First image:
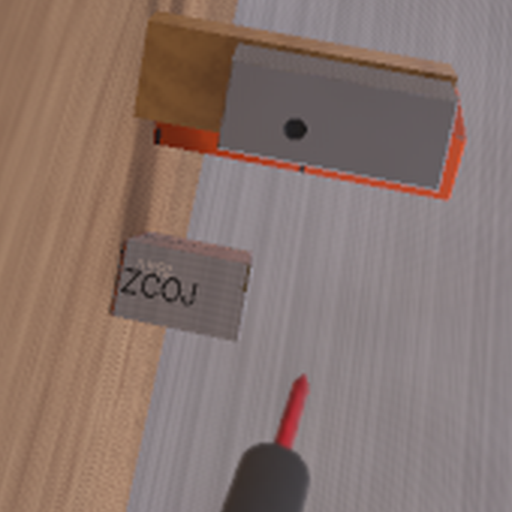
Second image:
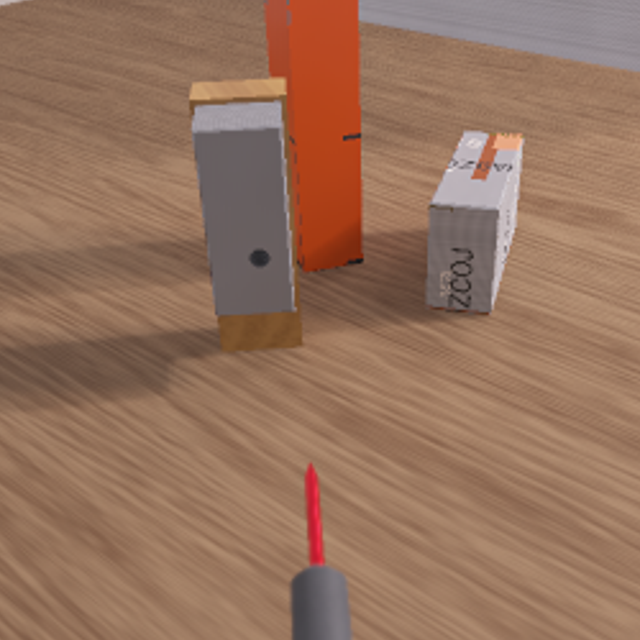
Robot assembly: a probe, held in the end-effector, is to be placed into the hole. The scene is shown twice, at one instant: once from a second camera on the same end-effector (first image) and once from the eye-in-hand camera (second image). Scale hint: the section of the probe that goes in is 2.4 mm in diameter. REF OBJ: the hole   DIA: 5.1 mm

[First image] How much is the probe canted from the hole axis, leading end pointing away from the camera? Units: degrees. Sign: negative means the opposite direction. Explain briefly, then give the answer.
If it were straight, the probe would be seen about 29° from end-on
It's seen about 28° from end-on
Its tail end leans 29 - 28 = 1° toward the camera, so its leading end points away from the camera
Final answer: 1
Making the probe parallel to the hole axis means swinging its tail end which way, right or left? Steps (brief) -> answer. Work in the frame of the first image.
Leading end at (304, 374)
20 mm back along its center line: (280, 452)
If it were straight, that would be at (301, 457)
The difference has a component of 21.0 px left
At about 8.33 px/mm, that's 21.0 / 8.33 = 2.5 mm
Its tail end leans asin(2.5 / 20) = 7° that way, so its leading end points right
Final answer: right
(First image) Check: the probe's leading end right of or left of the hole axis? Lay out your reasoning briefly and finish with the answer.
Leading end at (304, 374), hole at (295, 129)
Gap along the axis ≈ 88.8 mm
Pushed straight in, it lands at (311, 173)
Its miss has a component of 19.1 px right
Scale that way ≈ 4.58 px/mm
Offset = 19.1 / 4.58 = 4.2 mm
Final answer: right
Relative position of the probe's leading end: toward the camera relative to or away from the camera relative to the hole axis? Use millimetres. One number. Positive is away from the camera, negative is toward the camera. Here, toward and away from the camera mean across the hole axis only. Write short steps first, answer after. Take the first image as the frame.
The first image: leading end at (304, 374), hole at (295, 129)
The second image: leading end at (310, 462), hole at (259, 258)
Let g be the gap along the axis, d the offset away from the first image's camera, and s the offset to the right in the first image
s ≈ 4.2 mm
In the first image it looks 33.8 mm out along the axis: 0.28 g + 0.96 d - 0.03 s = 33.8
In the second image it looks 34.2 mm out along the axis: 0.45 g - 0.19 d - 0.87 s = 34.2
Solving: g = 88.2 mm, d = 9.6 mm
Final answer: 9.6
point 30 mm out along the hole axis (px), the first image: (291, 172)
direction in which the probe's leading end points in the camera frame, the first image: [0.25, -0.18, 0.95]
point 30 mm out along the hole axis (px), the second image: (259, 318)
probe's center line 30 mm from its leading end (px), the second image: (320, 611)
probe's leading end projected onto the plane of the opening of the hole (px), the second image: (295, 236)
